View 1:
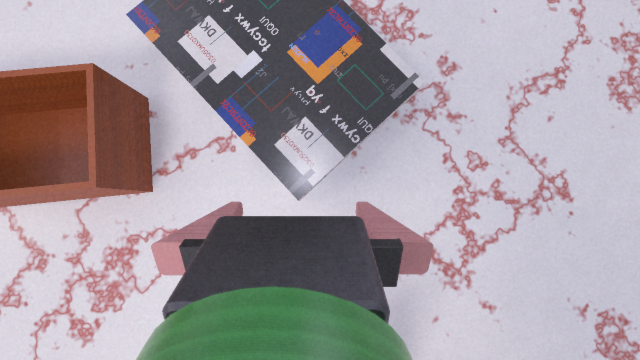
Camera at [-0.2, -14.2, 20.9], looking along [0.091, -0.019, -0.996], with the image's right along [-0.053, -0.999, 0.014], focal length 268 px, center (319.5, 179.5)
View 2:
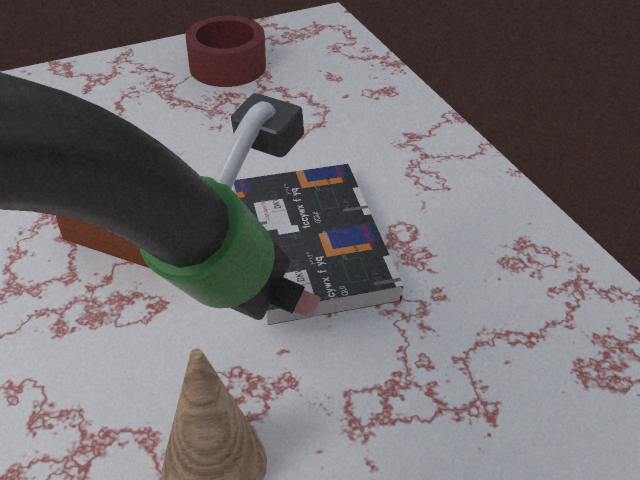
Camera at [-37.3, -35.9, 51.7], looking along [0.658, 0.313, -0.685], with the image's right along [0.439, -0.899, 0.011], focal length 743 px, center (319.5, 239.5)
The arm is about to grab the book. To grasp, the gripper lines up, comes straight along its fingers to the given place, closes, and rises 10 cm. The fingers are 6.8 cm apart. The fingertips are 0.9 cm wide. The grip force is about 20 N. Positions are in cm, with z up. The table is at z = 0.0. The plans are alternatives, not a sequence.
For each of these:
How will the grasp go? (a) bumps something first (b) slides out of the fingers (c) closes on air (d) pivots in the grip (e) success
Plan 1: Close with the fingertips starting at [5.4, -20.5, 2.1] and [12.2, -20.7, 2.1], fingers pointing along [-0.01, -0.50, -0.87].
b
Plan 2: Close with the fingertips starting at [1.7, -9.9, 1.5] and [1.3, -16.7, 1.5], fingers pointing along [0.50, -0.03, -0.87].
b
